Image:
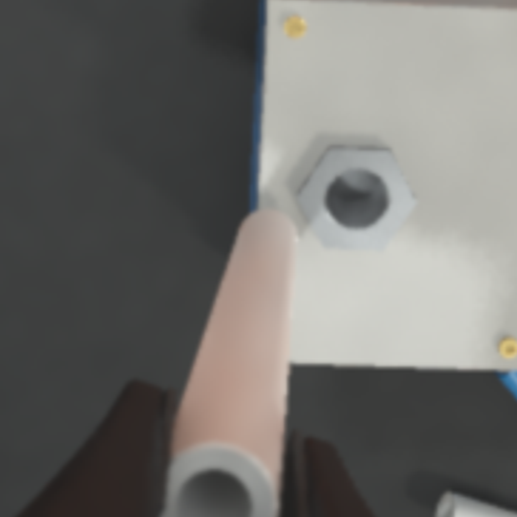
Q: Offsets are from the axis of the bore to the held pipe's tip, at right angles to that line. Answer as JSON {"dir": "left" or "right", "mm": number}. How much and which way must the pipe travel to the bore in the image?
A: {"dir": "right", "mm": 17.8}

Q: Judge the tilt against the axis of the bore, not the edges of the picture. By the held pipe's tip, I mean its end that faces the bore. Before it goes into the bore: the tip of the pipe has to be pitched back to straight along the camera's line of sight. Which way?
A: Toward the lens

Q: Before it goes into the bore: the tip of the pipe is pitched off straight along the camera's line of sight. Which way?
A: Away from the lens

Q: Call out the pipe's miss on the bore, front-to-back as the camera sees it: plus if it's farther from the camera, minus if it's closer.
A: +5.8 mm
